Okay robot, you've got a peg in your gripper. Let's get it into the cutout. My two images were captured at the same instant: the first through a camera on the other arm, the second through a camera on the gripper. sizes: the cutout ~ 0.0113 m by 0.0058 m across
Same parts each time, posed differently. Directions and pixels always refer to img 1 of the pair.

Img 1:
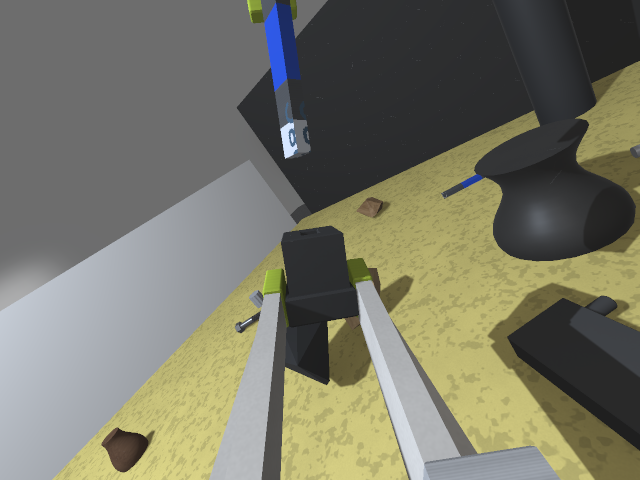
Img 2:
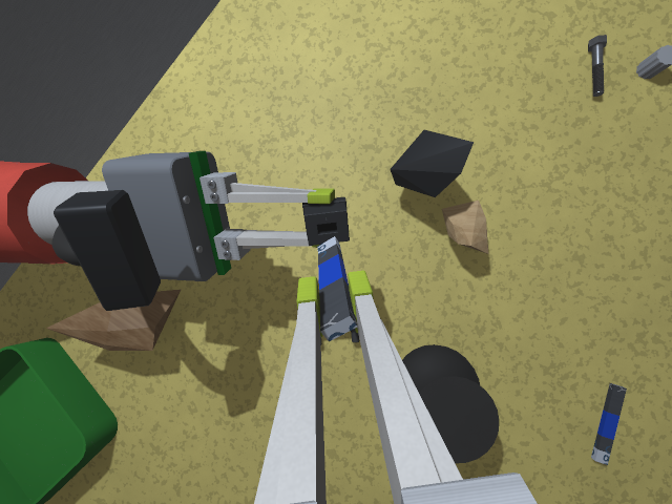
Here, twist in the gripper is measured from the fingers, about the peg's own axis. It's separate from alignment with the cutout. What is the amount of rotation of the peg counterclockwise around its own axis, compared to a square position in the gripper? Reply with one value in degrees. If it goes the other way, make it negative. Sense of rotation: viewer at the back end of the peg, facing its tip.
+25
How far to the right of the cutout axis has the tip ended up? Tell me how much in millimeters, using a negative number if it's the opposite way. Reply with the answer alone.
-0.3
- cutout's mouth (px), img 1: (309, 232)
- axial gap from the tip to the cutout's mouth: 26.2 mm

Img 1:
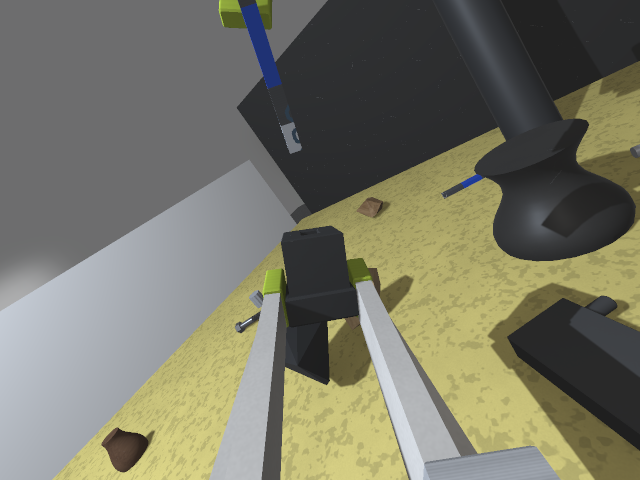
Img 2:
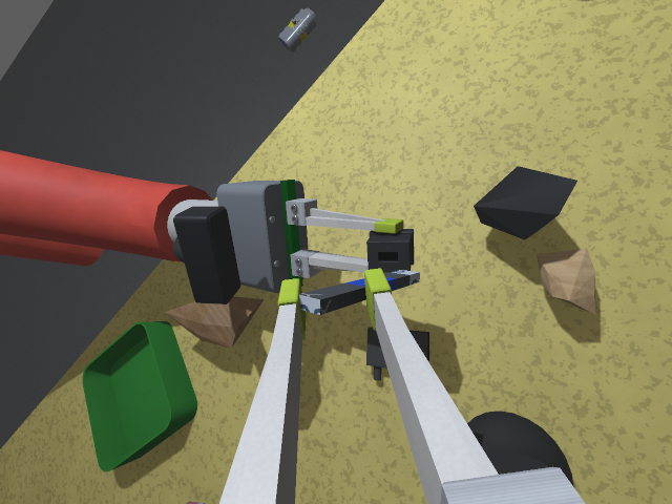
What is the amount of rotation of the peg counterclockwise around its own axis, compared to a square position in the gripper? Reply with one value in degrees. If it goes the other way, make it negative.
-10
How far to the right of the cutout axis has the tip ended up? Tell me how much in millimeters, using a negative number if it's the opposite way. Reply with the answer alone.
-0.9
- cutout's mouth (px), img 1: (309, 232)
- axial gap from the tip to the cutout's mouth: 31.1 mm

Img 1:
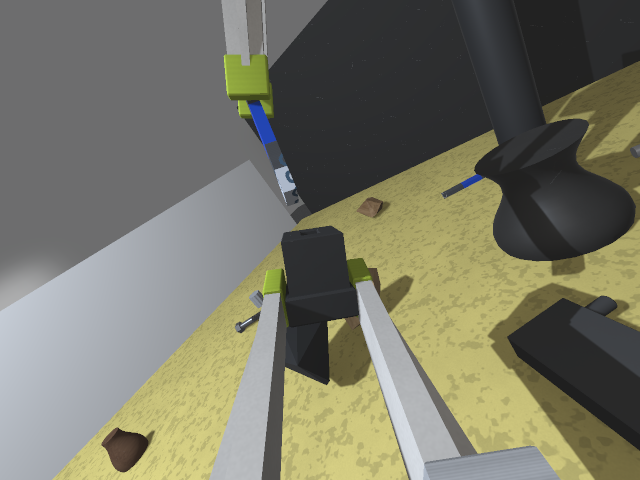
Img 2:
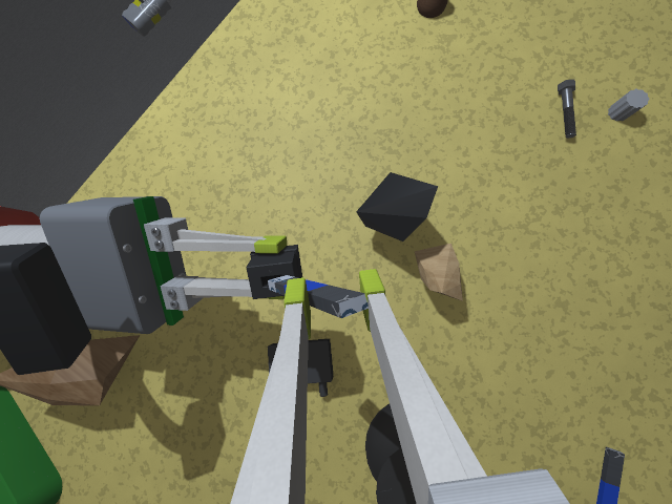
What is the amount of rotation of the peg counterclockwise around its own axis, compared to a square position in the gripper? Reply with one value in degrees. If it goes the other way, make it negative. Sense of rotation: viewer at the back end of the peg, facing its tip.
+3
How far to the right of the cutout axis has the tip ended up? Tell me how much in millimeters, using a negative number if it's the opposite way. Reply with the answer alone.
-4.4
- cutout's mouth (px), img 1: (309, 232)
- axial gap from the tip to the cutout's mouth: 12.7 mm
